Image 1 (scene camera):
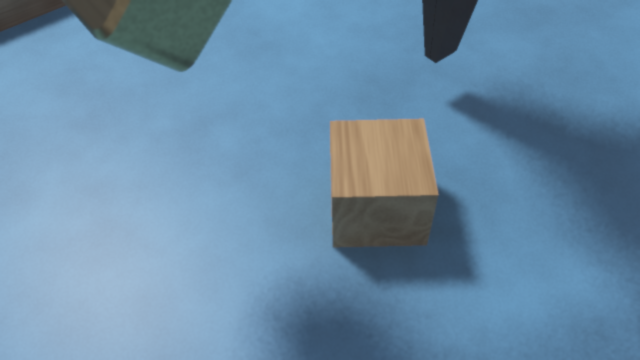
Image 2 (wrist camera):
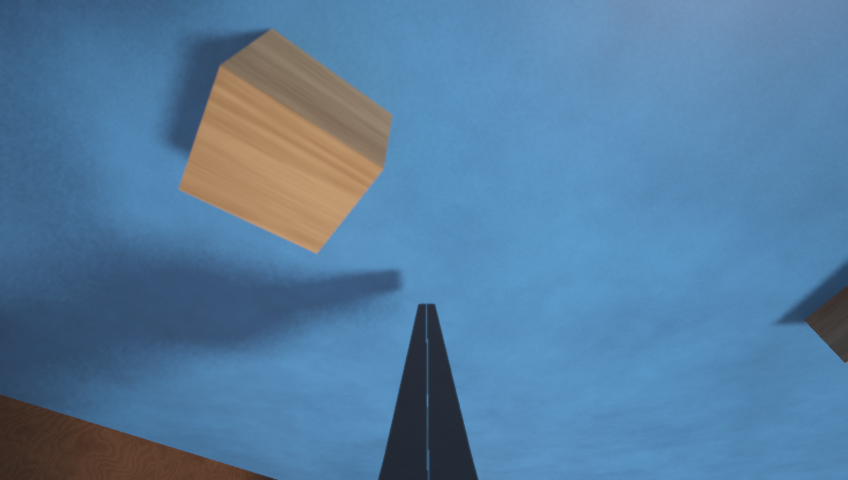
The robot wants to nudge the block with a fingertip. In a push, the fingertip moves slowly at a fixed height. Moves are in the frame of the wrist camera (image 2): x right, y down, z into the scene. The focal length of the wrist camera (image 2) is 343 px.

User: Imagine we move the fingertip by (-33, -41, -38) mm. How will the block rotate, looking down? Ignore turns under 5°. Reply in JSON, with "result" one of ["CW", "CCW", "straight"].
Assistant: {"result": "CW"}
